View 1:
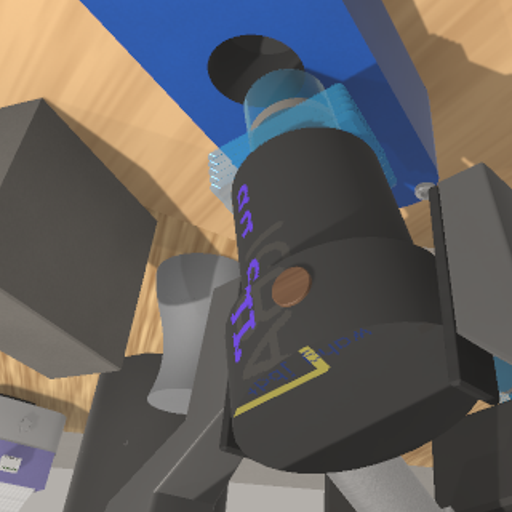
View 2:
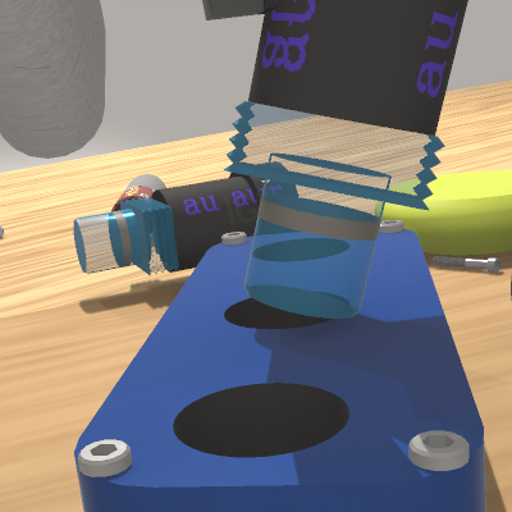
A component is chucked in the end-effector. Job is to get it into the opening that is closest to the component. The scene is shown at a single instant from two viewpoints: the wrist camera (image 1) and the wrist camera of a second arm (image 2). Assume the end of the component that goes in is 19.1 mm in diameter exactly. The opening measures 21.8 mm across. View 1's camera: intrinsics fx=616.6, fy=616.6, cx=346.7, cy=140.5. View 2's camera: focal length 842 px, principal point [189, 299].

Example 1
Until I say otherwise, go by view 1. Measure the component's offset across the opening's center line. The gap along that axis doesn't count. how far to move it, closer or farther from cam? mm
closer, 5 mm

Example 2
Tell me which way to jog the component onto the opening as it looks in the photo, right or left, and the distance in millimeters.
Left, 7 millimeters

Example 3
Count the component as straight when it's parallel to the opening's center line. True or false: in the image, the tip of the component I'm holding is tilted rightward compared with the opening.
False

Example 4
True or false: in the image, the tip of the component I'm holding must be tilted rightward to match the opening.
True

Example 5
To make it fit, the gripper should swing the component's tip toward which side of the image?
Right

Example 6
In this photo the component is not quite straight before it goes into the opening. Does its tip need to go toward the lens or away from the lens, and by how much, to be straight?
Toward the lens, 13°
